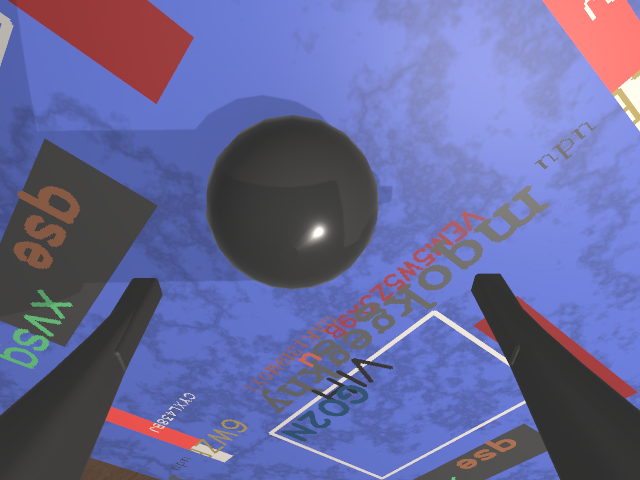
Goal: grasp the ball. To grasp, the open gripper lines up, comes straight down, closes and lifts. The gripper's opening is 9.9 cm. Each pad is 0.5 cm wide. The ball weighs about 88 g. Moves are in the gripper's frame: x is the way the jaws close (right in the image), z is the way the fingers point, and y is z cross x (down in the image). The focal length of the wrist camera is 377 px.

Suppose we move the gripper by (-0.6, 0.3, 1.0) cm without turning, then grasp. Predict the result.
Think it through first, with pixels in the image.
Open fingertips: (154, 275) and (442, 271)
Their height above the table: 6.1 cm
Way in: clear.
The fingers overlap it by 0.3 cm from their tips.
They meet a corner or a slope.
That's too steep for friction to hold.
Answer: It slips out of the fingers as they lift.
